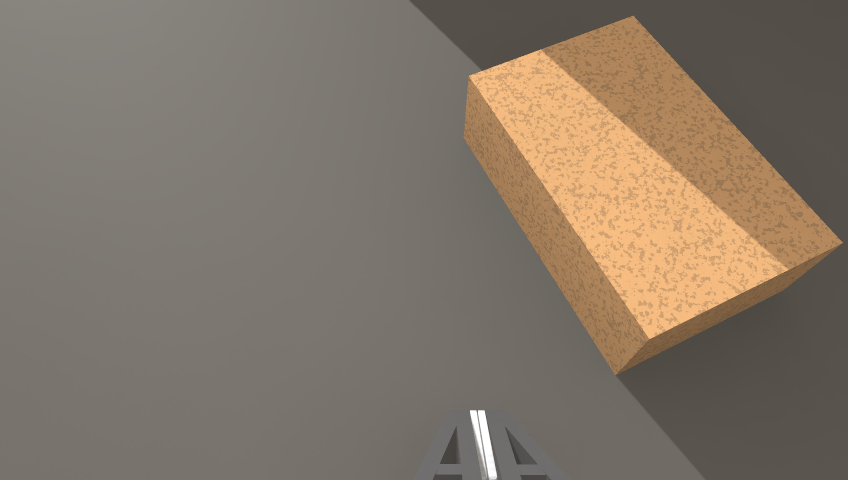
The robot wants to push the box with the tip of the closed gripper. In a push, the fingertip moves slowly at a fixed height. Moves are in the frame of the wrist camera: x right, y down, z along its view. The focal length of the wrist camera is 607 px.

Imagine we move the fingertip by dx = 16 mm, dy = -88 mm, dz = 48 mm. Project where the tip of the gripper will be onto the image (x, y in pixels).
[517, 81]

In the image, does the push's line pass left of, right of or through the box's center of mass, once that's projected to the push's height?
Left of it

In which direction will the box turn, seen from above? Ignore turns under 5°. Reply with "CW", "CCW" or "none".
CW
